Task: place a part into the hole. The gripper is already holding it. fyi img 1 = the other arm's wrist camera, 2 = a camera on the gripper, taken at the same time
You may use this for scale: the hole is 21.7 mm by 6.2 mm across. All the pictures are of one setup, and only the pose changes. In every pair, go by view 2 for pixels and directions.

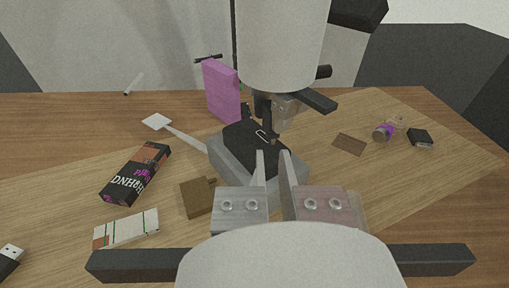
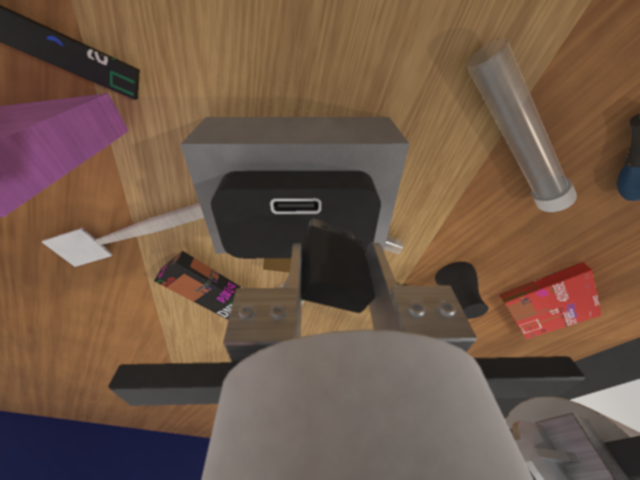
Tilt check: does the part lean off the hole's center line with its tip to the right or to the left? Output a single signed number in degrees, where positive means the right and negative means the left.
0
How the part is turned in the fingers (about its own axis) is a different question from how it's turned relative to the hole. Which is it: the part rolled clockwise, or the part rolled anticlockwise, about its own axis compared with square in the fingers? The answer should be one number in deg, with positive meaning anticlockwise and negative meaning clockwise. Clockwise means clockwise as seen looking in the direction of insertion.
-23
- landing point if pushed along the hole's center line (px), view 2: x=329, y=214

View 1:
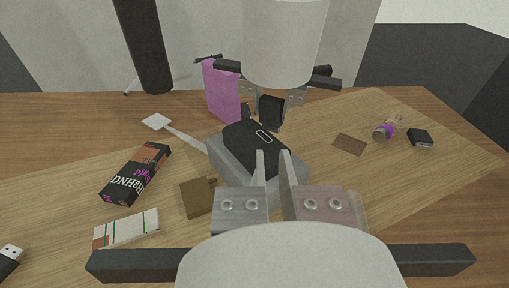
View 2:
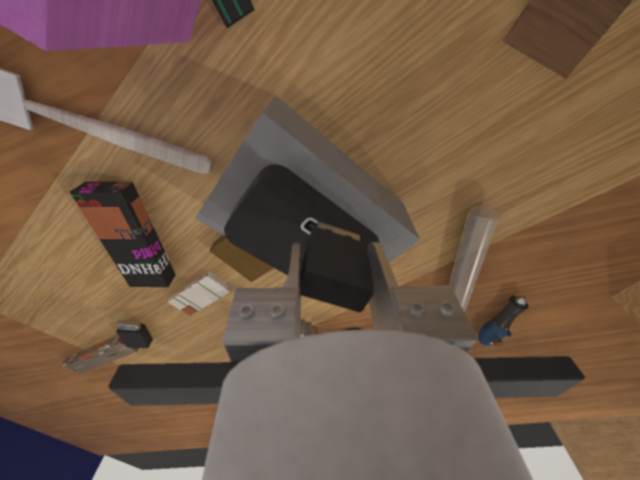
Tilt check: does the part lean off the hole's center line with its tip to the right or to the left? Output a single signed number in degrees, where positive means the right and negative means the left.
3
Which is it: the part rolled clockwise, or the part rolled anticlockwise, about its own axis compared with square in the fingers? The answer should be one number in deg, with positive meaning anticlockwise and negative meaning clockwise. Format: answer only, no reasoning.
-18
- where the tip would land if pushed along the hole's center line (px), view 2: x=336, y=225

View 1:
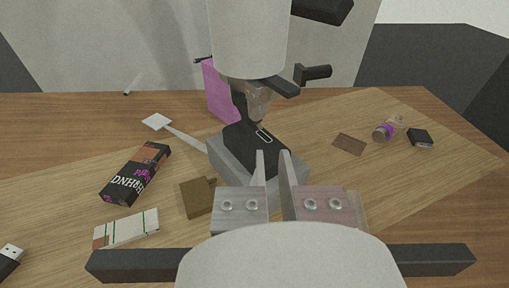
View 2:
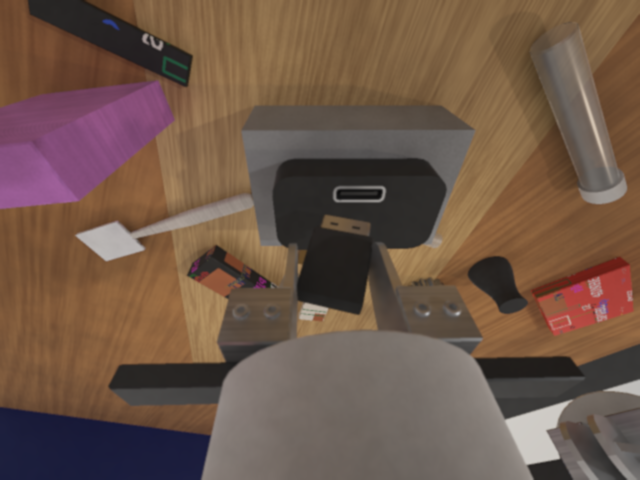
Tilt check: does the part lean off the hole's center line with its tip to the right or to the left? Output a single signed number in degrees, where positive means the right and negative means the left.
19
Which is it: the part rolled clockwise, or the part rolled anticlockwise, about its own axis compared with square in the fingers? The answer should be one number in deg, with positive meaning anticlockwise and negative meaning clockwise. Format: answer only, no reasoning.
2
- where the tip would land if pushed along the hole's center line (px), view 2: x=343, y=206

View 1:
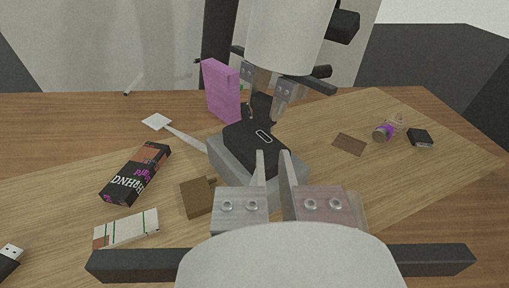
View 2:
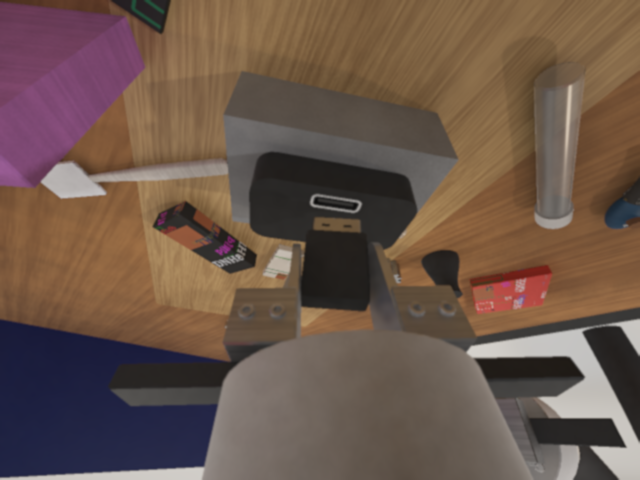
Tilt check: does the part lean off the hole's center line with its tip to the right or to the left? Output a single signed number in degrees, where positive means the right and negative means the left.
3
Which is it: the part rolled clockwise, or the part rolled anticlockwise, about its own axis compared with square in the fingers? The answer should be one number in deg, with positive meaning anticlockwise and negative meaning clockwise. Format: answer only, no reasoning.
0
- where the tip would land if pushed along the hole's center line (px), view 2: x=335, y=203
